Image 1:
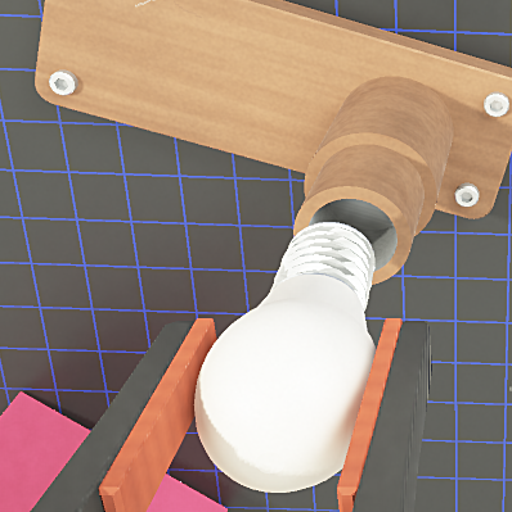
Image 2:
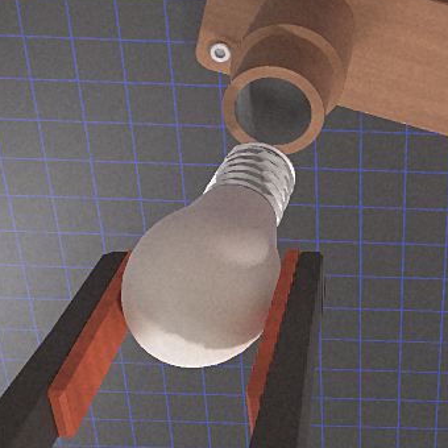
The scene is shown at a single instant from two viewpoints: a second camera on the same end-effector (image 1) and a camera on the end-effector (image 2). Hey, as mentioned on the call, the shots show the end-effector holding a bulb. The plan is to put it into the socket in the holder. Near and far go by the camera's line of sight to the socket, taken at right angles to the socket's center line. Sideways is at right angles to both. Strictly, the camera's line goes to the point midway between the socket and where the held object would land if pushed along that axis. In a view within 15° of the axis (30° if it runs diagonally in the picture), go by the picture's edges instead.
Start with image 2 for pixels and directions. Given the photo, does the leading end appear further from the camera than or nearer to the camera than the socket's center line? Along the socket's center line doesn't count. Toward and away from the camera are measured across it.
further
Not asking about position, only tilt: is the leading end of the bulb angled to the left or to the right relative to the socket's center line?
right
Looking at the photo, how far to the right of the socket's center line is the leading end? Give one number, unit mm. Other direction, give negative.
1.6
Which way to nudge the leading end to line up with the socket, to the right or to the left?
left
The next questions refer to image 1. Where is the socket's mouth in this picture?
(352, 237)
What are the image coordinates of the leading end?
(331, 257)
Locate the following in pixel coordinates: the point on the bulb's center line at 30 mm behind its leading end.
(280, 429)
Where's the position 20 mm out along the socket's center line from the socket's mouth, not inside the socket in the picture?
(316, 326)
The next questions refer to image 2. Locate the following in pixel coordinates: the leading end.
(260, 171)
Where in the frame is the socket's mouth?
(273, 111)
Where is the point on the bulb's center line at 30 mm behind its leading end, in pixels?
(188, 314)
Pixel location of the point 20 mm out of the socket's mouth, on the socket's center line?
(244, 181)
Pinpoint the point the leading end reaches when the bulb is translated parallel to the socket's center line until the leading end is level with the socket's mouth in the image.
(274, 133)
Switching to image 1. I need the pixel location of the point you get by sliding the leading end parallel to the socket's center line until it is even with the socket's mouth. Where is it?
(350, 212)
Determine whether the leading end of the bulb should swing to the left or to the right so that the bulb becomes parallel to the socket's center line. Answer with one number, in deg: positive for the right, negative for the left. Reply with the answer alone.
3.8
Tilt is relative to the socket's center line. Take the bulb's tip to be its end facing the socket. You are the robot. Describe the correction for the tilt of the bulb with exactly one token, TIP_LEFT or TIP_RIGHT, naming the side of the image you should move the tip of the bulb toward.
TIP_RIGHT
